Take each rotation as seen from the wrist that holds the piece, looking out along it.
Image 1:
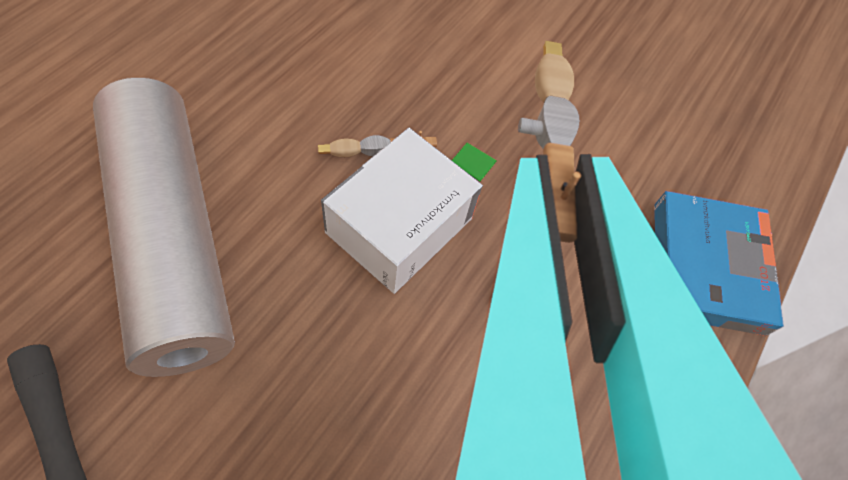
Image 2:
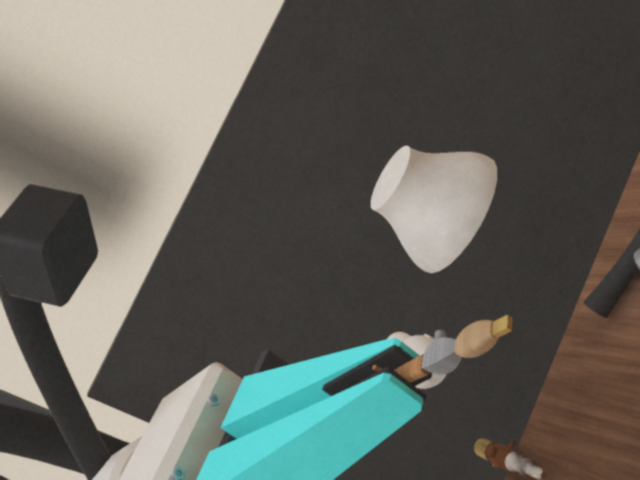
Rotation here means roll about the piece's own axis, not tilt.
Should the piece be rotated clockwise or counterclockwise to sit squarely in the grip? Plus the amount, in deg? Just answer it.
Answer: 11° counterclockwise
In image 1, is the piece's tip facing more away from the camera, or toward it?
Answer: away
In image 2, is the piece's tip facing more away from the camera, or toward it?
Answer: toward
